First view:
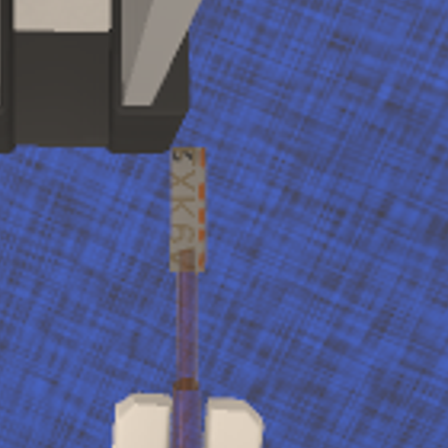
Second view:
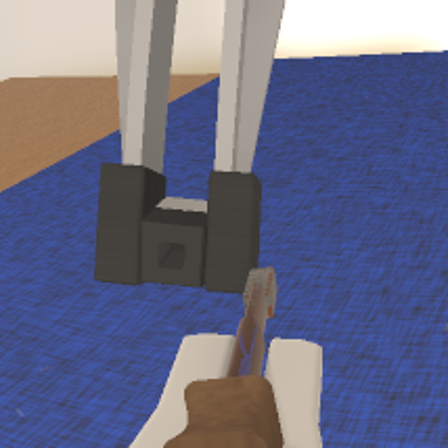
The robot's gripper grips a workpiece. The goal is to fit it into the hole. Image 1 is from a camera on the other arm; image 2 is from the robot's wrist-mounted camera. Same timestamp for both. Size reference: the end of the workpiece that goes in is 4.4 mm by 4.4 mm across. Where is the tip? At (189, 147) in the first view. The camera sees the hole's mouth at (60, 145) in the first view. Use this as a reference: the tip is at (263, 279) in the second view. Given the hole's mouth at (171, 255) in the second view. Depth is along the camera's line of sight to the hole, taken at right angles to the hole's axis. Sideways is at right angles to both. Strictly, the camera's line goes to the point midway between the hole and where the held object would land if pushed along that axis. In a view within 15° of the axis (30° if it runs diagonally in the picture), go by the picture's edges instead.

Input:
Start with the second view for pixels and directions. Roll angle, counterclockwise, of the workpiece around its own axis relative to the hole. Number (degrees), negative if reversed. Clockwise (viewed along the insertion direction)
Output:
12
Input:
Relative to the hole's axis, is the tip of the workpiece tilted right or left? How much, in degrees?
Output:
0°
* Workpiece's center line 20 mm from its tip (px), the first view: (187, 298)
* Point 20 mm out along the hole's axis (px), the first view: (58, 299)
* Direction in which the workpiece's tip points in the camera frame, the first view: [0.01, -1.00, -0.02]
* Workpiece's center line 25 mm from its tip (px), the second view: (254, 324)
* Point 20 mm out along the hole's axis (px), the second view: (149, 287)
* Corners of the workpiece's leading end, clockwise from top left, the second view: (249, 269), (273, 266), (277, 288), (253, 291)
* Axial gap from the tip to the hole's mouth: 0.2 mm
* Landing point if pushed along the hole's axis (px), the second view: (263, 278)
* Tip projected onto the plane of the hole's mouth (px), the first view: (189, 146)
